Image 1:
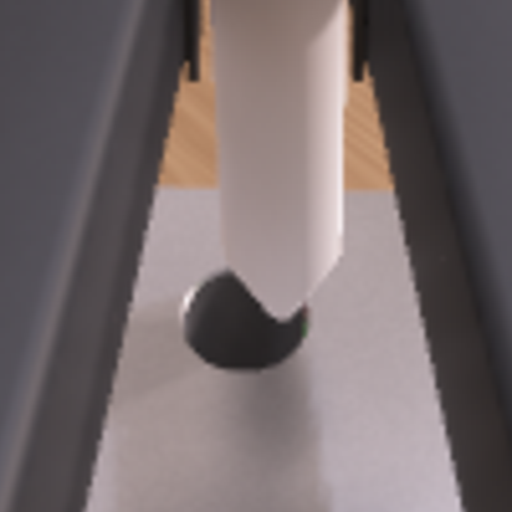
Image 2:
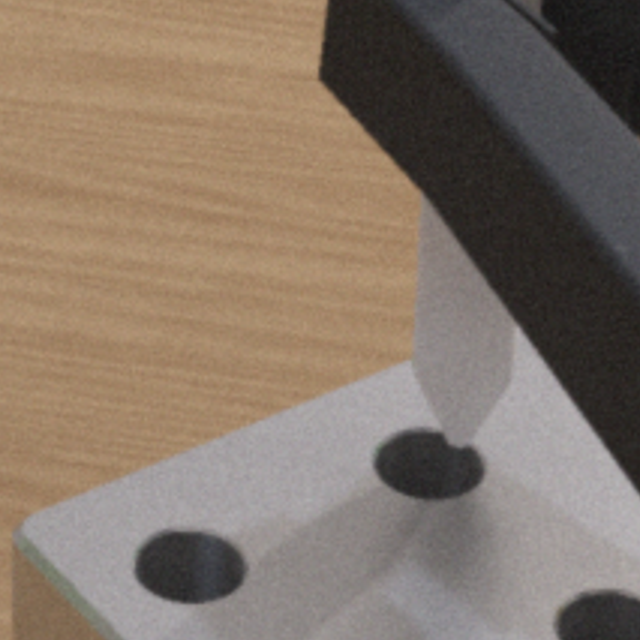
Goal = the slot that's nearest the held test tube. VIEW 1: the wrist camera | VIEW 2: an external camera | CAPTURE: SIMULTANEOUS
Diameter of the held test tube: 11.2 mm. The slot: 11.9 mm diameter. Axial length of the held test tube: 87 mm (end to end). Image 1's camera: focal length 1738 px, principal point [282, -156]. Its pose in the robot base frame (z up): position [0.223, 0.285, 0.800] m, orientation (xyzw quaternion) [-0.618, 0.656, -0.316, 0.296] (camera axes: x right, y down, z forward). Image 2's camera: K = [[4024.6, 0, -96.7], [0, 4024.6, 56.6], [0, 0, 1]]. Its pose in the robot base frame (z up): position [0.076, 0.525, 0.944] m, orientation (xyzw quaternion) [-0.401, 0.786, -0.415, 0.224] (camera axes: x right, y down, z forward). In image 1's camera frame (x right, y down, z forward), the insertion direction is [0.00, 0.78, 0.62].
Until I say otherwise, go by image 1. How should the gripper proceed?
Move the held test tube 3.6 mm to the left and 0.6 mm further from the camera. Then push it straight in.
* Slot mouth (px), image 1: [245, 317]
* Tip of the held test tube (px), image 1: [282, 308]
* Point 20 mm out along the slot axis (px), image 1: [242, 182]
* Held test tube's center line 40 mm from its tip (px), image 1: [278, 9]
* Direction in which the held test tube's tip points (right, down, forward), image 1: [0.01, 0.78, 0.62]
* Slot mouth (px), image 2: [429, 463]
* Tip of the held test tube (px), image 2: [459, 439]
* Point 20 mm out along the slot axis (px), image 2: [439, 319]
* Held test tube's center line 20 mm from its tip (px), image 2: [468, 295]
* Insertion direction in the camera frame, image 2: [0.02, 0.83, 0.56]
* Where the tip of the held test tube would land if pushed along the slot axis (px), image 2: [458, 454]
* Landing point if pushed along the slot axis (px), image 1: [282, 321]
